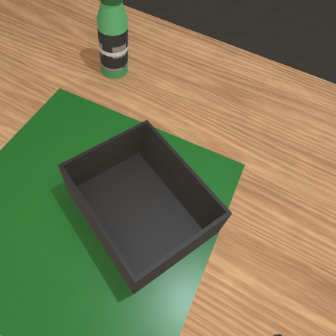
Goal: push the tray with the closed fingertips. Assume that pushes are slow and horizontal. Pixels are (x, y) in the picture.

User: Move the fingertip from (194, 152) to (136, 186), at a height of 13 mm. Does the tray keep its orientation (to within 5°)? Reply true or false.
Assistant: false
